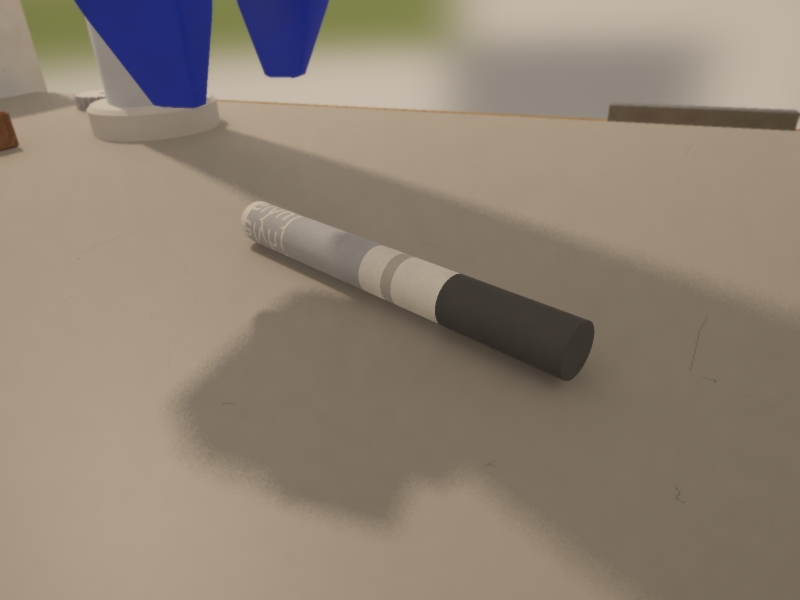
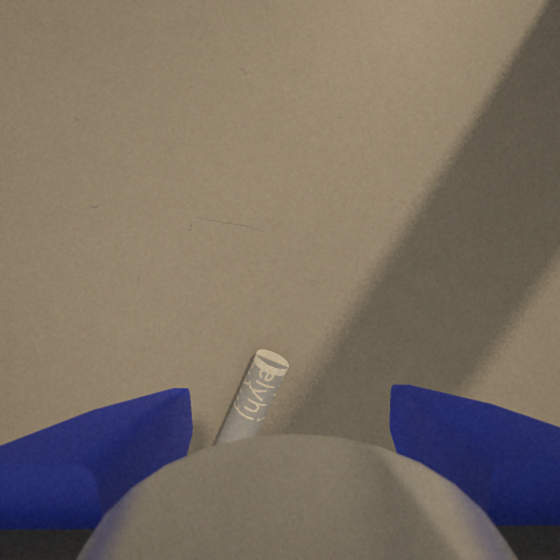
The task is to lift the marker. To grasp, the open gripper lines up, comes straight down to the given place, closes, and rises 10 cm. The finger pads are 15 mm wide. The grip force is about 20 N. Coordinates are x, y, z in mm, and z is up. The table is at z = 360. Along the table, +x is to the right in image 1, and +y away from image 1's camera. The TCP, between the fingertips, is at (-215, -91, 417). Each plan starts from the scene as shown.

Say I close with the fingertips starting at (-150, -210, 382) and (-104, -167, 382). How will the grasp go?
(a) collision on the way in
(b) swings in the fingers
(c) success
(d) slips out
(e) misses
e

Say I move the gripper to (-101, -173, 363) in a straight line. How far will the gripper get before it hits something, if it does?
About 120 mm

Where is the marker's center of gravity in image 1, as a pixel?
(381, 271)

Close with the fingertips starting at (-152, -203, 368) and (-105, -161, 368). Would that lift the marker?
Yes.

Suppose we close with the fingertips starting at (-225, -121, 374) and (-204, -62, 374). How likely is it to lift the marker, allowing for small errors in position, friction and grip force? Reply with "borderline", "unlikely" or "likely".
unlikely

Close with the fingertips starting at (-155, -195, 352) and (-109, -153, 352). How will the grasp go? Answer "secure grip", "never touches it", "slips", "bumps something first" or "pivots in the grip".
bumps something first

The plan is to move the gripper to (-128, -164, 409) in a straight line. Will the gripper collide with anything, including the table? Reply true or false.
false

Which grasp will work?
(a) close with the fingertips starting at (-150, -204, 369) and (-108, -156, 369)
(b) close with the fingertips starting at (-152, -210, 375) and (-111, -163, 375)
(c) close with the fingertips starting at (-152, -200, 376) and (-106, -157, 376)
(a)

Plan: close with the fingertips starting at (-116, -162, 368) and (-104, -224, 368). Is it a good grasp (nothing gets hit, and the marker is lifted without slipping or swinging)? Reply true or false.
false

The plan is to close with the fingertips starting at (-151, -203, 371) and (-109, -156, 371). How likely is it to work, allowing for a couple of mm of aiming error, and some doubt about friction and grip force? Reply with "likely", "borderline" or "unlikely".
borderline
